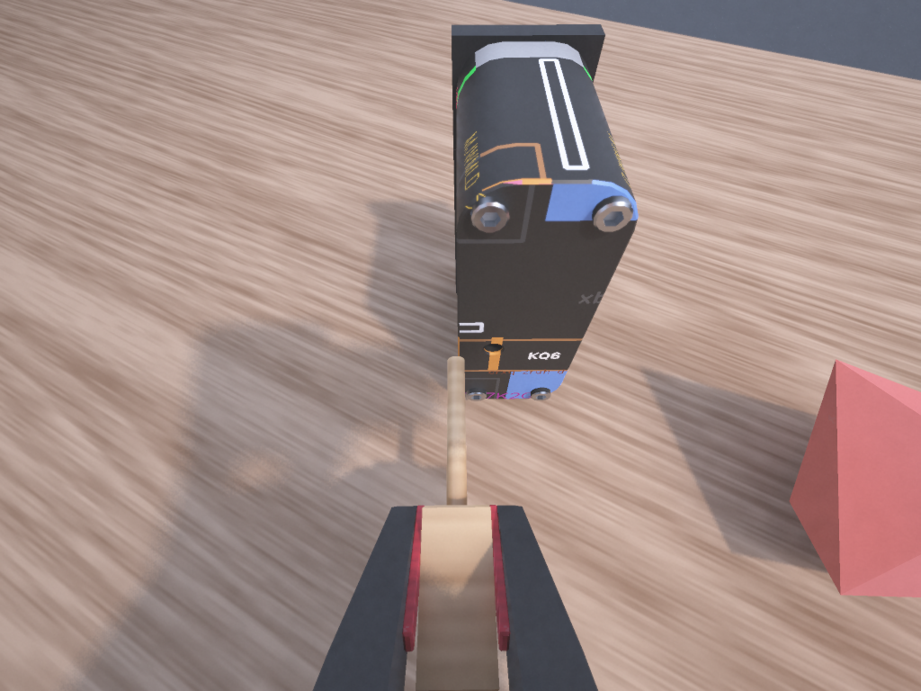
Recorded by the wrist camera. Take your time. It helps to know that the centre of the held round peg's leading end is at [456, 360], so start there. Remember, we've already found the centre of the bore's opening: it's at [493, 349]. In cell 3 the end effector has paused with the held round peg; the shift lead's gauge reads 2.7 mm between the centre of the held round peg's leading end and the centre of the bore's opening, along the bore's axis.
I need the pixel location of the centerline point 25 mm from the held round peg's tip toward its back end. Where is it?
[456, 460]

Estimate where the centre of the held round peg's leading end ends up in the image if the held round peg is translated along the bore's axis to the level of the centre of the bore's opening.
[456, 351]

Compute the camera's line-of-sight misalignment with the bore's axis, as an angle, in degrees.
59

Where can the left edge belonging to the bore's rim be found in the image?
[484, 349]

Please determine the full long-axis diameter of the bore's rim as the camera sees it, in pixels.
19

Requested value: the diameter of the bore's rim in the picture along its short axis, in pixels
10

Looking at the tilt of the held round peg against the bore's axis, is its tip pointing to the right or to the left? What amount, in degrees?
0°

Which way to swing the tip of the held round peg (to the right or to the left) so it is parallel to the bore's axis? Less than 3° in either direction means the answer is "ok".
ok

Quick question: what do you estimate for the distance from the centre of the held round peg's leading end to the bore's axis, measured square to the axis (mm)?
9.4
